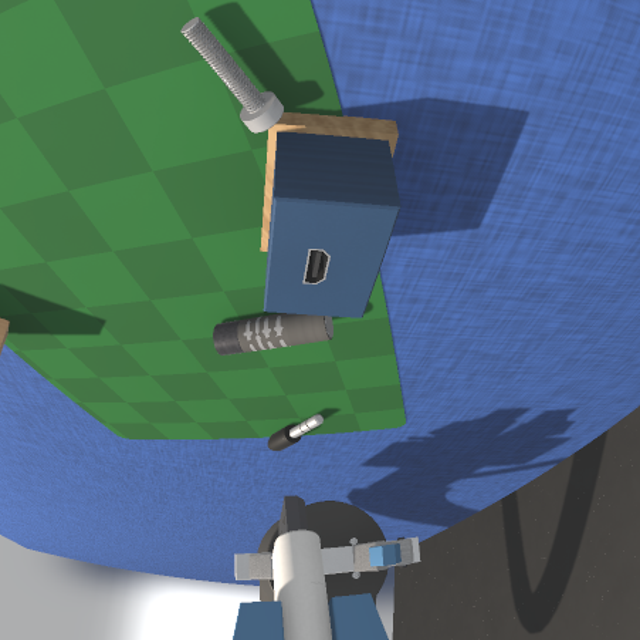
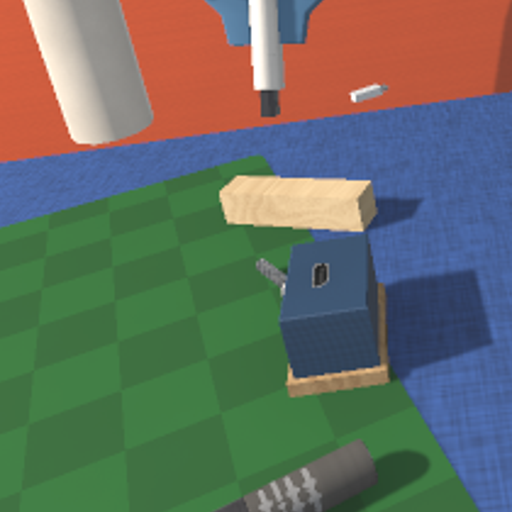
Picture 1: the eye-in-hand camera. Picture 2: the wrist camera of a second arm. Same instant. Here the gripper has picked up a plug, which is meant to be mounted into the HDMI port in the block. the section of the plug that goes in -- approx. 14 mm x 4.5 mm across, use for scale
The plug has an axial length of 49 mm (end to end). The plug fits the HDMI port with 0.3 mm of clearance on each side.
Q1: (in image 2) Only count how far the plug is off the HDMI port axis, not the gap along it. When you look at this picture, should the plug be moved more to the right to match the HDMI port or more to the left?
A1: right

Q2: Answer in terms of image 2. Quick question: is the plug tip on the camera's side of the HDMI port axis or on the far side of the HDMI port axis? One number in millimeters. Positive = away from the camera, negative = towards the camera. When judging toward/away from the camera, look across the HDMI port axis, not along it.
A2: 0

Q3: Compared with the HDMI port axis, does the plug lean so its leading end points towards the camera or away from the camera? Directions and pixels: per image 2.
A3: Towards

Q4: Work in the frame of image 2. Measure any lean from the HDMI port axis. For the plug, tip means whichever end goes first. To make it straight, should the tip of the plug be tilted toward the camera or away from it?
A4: The tip should be tilted 16° away from the camera.

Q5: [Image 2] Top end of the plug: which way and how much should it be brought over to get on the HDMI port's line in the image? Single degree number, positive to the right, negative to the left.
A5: -10°

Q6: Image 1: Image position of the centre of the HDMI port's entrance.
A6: (316, 267)

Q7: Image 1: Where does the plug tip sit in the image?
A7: (291, 510)

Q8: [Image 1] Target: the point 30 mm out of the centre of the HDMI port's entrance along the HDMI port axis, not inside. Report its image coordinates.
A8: (316, 362)

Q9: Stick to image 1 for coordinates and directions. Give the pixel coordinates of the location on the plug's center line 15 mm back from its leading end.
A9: (297, 571)

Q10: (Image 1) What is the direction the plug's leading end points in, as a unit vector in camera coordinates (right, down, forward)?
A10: [0.00, -0.52, 0.86]

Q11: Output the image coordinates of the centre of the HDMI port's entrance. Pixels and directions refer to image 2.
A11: (320, 274)

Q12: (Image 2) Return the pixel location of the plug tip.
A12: (271, 115)

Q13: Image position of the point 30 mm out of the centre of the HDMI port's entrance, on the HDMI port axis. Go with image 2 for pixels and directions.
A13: (305, 206)

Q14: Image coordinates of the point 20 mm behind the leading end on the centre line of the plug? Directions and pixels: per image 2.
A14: (268, 57)

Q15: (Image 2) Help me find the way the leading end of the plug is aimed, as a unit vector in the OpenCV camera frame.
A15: [0.03, 0.99, 0.12]

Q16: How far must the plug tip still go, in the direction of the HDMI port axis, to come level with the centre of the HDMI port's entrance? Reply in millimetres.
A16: 67 mm

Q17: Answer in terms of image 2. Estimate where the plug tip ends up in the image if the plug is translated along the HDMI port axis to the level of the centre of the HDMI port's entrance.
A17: (309, 277)

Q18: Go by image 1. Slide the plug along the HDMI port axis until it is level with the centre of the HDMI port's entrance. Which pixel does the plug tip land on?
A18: (301, 268)
